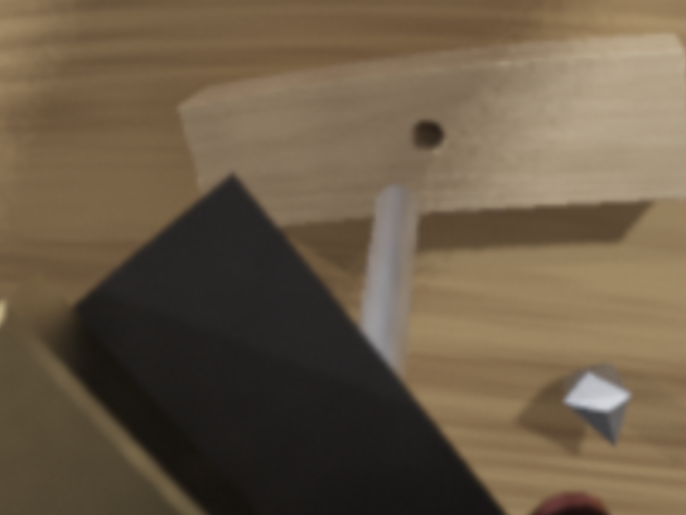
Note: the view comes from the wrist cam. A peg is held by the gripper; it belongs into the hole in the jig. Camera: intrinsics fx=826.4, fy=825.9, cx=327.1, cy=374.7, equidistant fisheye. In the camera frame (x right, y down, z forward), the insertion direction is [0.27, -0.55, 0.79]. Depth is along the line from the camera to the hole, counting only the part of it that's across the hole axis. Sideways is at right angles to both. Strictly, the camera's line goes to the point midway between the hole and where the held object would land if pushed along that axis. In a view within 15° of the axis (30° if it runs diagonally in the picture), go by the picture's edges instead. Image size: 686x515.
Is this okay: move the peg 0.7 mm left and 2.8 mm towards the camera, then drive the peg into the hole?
No. That move goes the wrong way. Swing the peg's tail end 11 deg left and 6 deg towards the camera, pivoting on its leading end. Move the peg 0.7 mm left and 2.8 mm away from the camera. Then slide it straight in.
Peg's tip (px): (398, 202)
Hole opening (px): (428, 136)
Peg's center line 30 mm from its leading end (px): (385, 314)
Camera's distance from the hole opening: 18.5 cm
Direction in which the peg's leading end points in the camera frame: [0.13, -0.70, 0.71]
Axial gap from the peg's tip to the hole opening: 44.2 mm
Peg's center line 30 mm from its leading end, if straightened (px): (356, 283)
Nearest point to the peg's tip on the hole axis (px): (387, 213)
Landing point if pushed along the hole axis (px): (436, 127)
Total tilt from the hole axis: 12 deg
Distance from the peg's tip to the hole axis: 2.8 mm
